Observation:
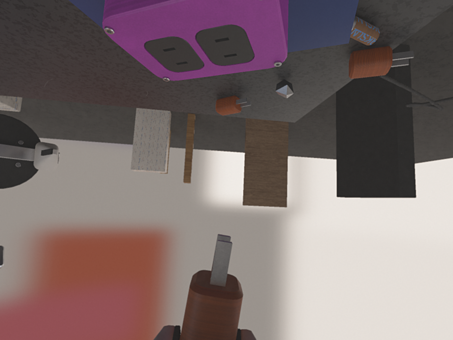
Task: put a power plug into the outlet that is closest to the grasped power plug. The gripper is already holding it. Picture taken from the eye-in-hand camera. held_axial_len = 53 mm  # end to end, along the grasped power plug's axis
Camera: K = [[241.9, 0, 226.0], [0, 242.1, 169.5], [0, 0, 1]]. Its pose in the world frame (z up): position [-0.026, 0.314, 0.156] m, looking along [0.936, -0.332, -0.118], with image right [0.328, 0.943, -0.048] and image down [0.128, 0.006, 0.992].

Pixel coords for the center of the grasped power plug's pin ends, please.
(224, 237)

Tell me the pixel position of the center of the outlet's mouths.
(226, 48)

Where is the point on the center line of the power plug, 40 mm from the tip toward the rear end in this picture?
(208, 331)

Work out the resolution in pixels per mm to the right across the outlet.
2.0

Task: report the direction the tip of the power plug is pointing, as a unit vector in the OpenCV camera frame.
[0.17, -0.98, 0.09]

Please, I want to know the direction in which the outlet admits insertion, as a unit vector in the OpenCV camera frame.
[0.05, -0.99, 0.12]

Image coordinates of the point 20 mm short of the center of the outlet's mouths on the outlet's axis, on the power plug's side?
(224, 86)

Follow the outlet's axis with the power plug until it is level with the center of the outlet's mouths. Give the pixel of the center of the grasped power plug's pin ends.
(233, 47)

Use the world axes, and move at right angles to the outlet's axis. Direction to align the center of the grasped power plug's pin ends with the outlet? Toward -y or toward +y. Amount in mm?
-y, 3.7 mm

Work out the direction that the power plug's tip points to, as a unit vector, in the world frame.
[0.01, 0.13, -0.99]

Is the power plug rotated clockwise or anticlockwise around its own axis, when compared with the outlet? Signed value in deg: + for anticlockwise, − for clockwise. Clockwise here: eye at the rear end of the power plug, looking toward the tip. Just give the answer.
-21.4

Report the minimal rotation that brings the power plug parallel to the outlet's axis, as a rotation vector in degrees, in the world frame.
[-8, 1, 0]

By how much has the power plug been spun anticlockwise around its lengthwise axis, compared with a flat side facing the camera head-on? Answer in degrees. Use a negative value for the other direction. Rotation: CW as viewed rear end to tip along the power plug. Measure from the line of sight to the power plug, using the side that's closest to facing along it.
-3.5

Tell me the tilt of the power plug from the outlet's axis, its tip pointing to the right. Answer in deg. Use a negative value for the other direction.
+7.3

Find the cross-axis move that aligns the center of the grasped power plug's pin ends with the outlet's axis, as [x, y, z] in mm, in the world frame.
[-0.5, -3.7, 0.0]
